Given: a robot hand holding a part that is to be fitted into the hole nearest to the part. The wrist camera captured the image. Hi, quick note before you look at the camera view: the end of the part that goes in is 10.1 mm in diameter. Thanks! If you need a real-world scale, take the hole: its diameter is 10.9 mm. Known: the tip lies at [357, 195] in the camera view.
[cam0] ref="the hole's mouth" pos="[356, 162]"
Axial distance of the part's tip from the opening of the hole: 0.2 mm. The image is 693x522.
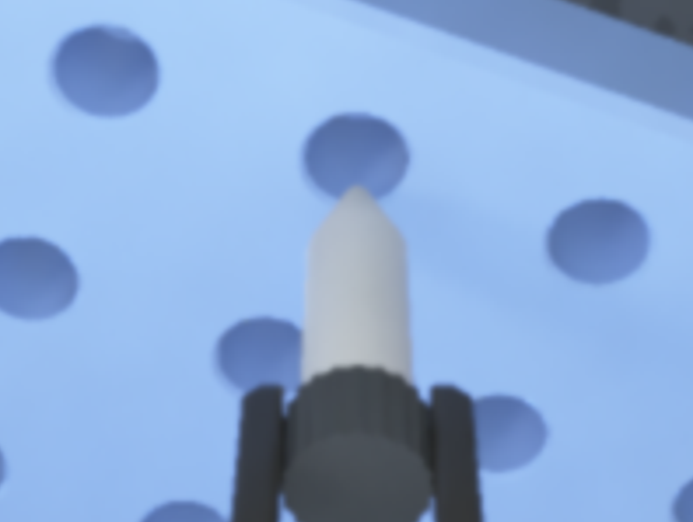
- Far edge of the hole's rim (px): [354, 206]
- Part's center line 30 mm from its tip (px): [357, 413]
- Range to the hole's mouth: 16.8 cm
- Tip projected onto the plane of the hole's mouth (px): [357, 194]
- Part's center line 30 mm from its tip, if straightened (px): [348, 401]
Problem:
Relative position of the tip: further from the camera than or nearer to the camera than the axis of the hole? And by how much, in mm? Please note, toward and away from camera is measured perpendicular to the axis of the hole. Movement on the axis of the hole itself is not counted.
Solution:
Further, 4.0 mm
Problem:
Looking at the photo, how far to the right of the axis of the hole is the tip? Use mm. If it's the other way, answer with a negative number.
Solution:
0.2
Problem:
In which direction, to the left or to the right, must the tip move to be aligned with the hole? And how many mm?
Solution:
Left, 0.2 mm
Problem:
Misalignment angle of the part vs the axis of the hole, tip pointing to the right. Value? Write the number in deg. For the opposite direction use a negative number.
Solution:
-2
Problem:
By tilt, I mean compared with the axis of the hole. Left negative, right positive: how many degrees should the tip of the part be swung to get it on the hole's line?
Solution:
2°
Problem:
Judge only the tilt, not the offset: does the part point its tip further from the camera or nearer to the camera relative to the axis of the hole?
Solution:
Nearer
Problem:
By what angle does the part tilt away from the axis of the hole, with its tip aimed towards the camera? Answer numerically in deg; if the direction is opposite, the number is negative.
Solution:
3
